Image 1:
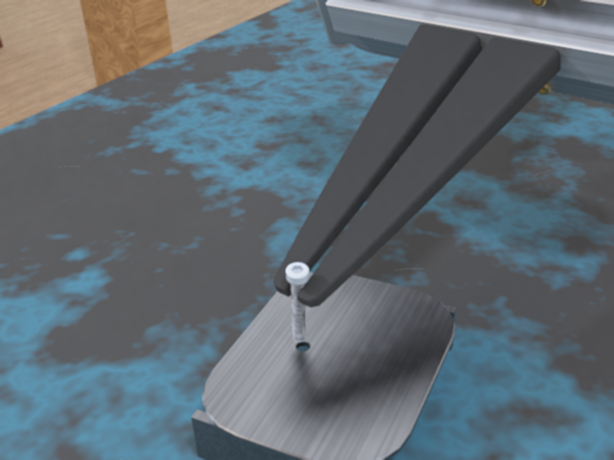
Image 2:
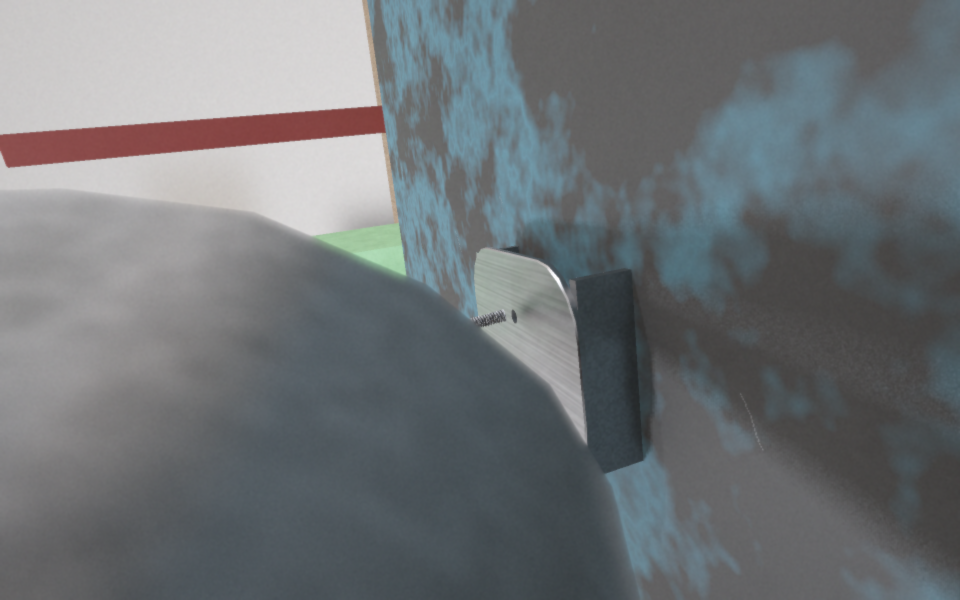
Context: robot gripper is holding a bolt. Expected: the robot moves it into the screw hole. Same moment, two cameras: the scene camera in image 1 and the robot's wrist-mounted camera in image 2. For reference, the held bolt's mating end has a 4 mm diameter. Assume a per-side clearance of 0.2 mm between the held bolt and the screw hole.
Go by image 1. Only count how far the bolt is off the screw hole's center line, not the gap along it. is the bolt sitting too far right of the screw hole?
no
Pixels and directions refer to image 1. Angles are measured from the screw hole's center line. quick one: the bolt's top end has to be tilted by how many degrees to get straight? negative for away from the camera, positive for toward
-9°
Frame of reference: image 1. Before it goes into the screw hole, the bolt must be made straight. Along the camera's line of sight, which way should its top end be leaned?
Away from the camera
